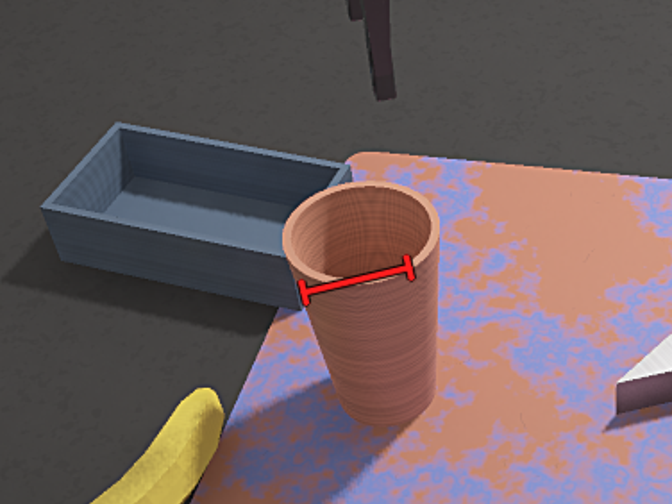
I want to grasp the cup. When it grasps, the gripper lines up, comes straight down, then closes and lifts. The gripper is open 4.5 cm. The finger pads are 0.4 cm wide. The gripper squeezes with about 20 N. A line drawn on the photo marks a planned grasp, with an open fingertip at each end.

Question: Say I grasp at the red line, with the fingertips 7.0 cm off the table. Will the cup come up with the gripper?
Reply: No.
